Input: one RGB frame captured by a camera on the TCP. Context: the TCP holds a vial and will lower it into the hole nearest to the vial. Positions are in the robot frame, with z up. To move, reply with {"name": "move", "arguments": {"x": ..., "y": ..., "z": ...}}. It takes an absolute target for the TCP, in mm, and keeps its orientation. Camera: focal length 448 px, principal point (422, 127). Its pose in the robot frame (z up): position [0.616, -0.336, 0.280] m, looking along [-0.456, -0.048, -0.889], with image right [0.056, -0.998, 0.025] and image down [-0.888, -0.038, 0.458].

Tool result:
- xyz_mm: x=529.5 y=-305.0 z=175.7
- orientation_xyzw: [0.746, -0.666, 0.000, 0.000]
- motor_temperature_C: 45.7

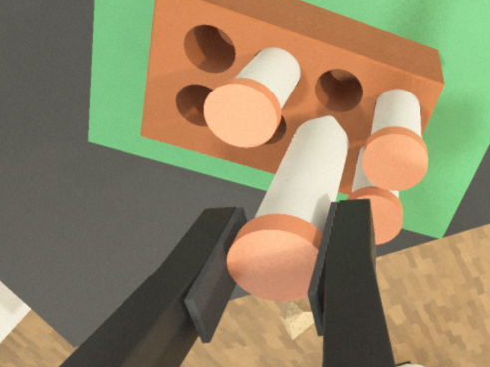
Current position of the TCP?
x=529.5 y=-305.0 z=175.7

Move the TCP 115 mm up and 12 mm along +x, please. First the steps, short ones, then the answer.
Now at x=529.5 y=-305.0 z=175.7
Move by x=12.0 y=0.0 z=115.0
x: 529.5 + 12.0 = 541.5
y: -305.0 + 0.0 = -305.0
z: 175.7 + 115.0 = 290.7
So: {"name": "move", "arguments": {"x": 541.5, "y": -305.0, "z": 290.7}}

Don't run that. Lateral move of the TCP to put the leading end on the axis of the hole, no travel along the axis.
{"name": "move", "arguments": {"x": 535.6, "y": -306.5, "z": 175.7}}

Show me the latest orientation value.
[0.746, -0.666, 0.000, 0.000]
